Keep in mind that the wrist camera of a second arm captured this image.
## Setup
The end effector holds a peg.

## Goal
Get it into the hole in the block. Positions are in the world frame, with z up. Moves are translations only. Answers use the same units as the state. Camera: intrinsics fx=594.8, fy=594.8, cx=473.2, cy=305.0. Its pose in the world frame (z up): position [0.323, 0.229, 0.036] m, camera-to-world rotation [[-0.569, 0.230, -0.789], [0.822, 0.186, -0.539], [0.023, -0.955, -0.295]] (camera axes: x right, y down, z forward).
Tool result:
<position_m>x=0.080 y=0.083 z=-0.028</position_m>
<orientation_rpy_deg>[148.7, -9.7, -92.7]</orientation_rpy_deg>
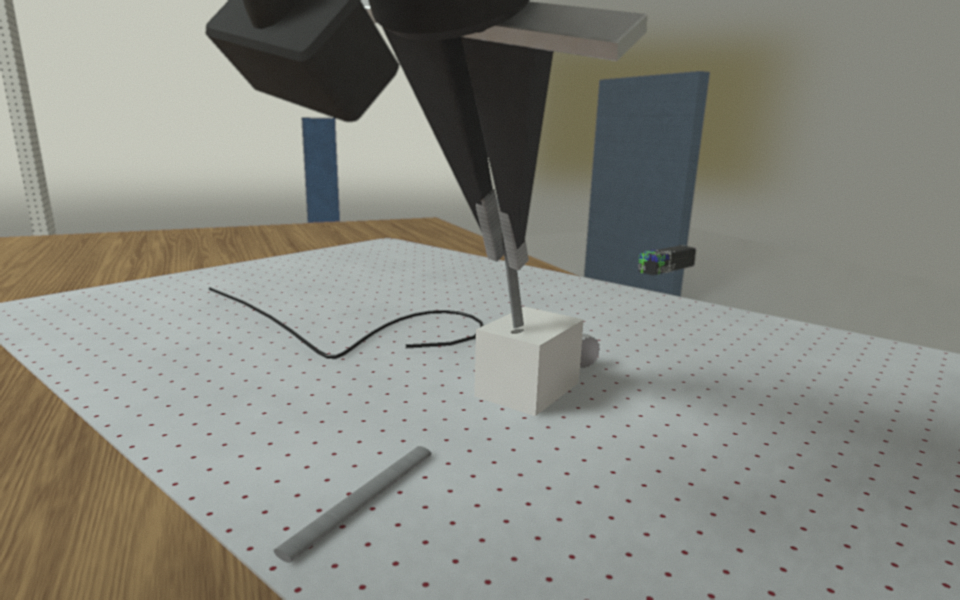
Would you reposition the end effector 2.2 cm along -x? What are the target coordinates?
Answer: x=0.058 y=0.083 z=-0.028
